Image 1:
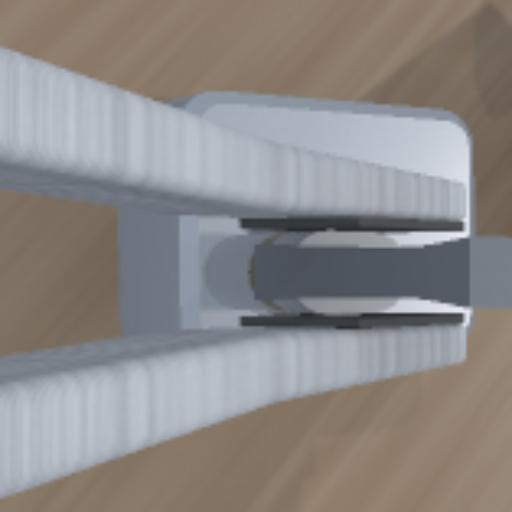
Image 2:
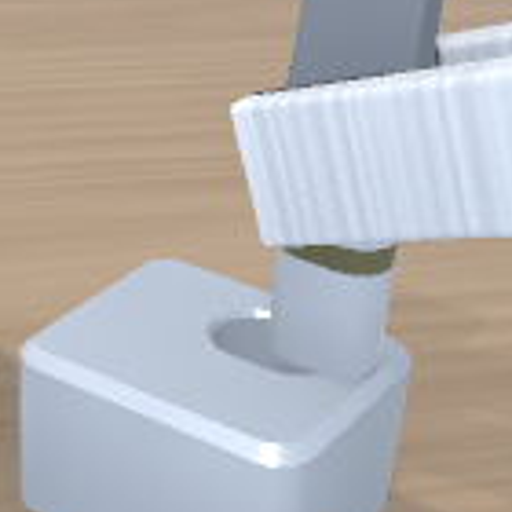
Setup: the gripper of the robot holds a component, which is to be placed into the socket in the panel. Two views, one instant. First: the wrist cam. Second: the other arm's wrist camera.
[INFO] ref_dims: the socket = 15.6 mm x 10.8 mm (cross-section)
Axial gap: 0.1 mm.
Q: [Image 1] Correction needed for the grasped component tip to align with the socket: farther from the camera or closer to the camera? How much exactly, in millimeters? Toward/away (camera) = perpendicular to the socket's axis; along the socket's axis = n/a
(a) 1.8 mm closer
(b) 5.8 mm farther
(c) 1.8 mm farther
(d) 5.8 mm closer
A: b
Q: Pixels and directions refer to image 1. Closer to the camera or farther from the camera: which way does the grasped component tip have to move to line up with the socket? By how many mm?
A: 5.8 mm farther
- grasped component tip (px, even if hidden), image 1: [259, 272]
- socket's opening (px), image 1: [305, 265]
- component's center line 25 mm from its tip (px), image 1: [356, 272]
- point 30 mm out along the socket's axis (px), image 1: [428, 264]
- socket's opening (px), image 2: [275, 341]
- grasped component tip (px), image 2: [321, 353]
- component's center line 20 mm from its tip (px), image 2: [343, 197]
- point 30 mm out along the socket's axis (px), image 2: [303, 101]
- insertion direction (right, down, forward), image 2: [-0.03, 0.81, 0.58]
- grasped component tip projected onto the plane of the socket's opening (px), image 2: [321, 354]
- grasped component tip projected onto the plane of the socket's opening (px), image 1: [258, 272]
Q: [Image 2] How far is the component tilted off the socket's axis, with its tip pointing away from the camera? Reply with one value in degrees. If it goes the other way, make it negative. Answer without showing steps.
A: 0
